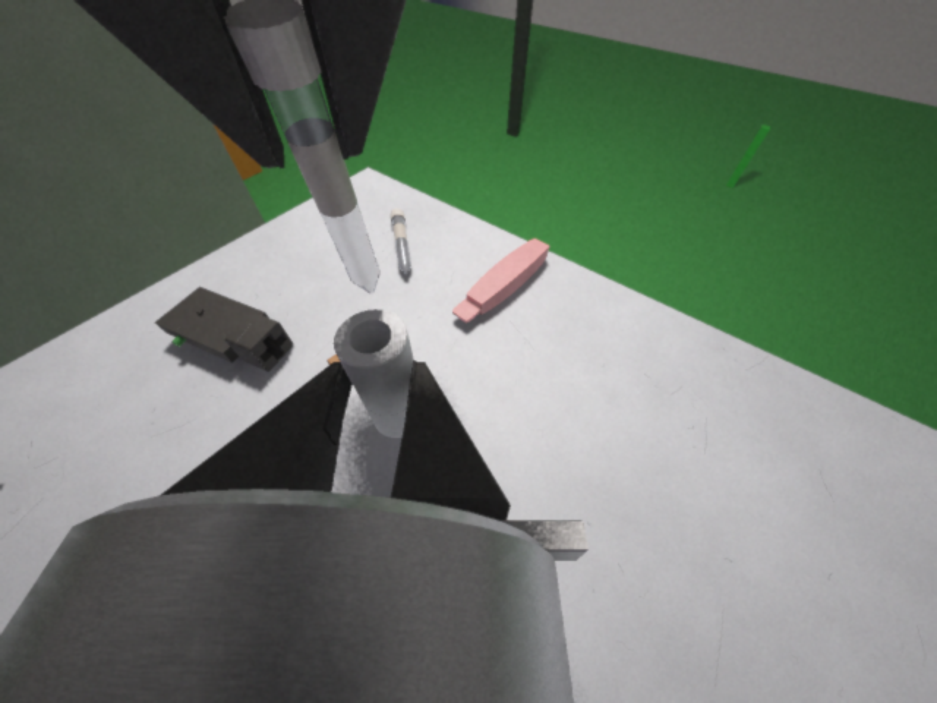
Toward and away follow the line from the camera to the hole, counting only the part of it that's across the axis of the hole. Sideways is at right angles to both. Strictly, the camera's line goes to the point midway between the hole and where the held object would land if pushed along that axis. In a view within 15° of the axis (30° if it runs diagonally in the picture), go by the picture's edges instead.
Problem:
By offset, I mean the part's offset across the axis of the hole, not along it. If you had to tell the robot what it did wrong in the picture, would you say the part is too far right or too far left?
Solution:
I'd say it's too far right.

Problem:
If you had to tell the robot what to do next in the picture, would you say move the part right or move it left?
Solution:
I'd say move it left.

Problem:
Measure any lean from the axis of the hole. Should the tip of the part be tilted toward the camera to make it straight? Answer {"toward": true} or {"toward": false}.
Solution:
{"toward": true}

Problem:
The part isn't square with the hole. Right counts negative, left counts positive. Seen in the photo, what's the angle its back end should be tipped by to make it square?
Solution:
-2°

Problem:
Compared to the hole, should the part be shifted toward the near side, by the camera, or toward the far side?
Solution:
Toward the near side, 15.4 mm.

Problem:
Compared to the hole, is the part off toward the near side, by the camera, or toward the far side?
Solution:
Toward the far side, 15.4 mm.
